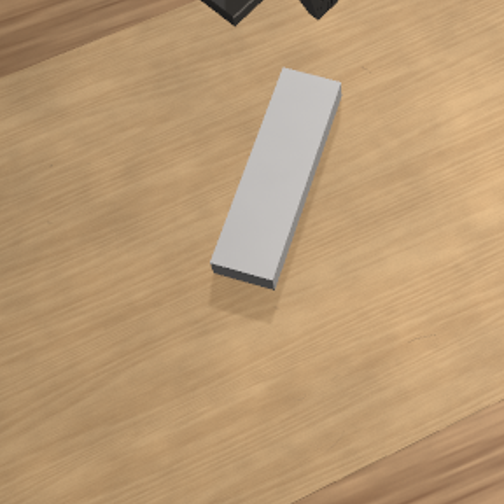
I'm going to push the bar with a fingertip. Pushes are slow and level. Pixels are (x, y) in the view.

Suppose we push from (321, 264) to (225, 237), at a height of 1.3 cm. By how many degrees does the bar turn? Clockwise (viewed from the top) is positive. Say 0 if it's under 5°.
26
